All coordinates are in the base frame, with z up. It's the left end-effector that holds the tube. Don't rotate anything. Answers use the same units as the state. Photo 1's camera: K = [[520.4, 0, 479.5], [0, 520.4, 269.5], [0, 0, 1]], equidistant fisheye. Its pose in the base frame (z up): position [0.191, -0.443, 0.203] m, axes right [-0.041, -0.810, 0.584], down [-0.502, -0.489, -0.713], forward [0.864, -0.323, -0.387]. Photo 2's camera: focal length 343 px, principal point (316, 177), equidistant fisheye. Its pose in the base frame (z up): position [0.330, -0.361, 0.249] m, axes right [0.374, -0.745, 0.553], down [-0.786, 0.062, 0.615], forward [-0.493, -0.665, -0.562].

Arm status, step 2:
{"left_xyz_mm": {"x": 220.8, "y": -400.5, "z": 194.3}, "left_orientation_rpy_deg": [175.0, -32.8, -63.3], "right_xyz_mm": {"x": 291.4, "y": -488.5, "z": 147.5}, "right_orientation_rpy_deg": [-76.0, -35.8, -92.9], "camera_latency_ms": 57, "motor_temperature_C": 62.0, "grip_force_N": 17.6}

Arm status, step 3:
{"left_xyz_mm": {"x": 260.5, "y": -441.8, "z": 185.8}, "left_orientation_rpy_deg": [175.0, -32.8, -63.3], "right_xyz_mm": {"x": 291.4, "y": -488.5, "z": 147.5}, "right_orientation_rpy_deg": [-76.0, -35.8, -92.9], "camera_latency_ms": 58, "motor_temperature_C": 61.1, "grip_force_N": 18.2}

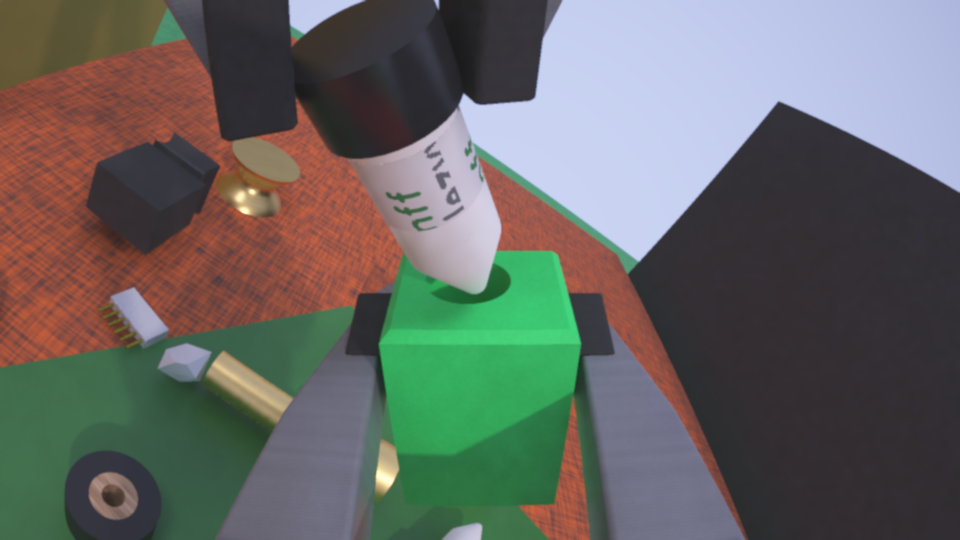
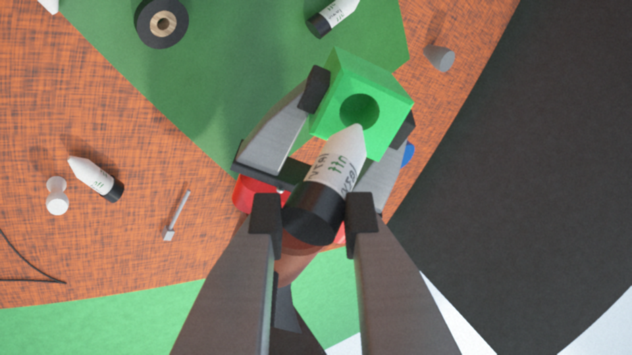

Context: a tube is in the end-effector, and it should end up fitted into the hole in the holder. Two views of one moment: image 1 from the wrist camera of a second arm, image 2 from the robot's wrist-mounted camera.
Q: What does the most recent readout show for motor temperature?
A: 61.1 C
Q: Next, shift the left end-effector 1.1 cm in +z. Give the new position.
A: {"x": 260.5, "y": -441.8, "z": 196.8}
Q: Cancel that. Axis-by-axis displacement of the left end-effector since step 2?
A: {"x": 39.7, "y": -41.3, "z": -8.5}
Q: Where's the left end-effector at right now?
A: {"x": 260.5, "y": -441.8, "z": 185.8}
